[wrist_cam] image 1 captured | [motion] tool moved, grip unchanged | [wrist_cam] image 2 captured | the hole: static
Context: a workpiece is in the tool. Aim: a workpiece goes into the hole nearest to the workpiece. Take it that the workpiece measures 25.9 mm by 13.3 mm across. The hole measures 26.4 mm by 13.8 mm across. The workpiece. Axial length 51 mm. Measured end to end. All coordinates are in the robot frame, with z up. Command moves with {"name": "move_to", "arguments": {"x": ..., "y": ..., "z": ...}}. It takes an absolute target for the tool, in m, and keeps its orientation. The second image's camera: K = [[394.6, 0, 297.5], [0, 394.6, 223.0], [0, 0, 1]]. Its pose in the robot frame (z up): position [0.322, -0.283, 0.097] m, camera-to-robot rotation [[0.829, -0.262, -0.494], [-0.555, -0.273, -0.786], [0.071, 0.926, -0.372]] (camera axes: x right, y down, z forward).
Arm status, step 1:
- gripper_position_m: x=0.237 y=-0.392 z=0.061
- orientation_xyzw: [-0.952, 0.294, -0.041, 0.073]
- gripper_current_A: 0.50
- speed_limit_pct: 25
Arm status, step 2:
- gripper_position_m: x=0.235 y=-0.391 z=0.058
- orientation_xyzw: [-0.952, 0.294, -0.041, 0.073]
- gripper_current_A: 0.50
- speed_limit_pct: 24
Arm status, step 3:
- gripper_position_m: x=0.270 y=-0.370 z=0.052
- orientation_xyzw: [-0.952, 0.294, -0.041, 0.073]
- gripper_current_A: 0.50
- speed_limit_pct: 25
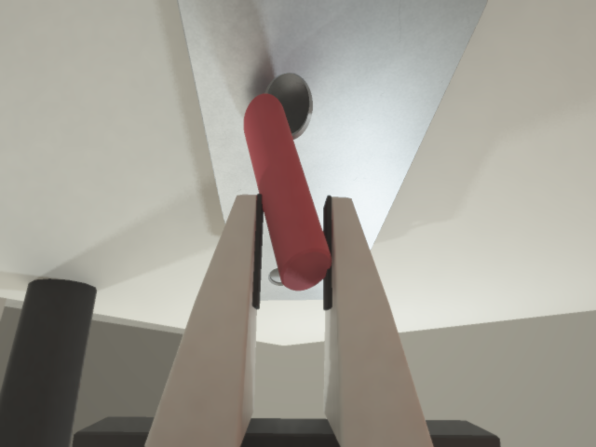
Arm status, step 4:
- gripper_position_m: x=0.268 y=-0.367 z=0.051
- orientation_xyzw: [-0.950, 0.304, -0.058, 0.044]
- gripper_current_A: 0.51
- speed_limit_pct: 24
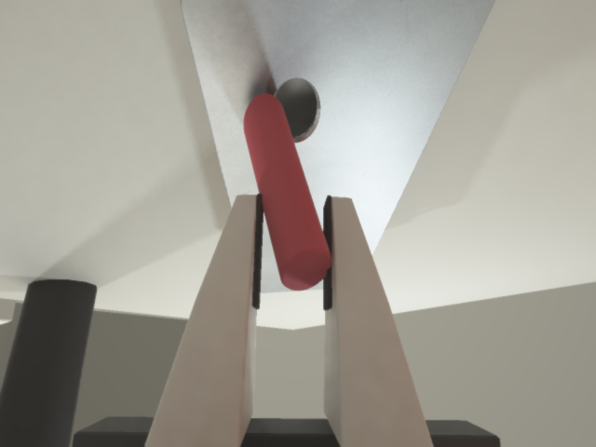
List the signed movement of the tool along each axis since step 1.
x=0.031 y=0.025 z=-0.010
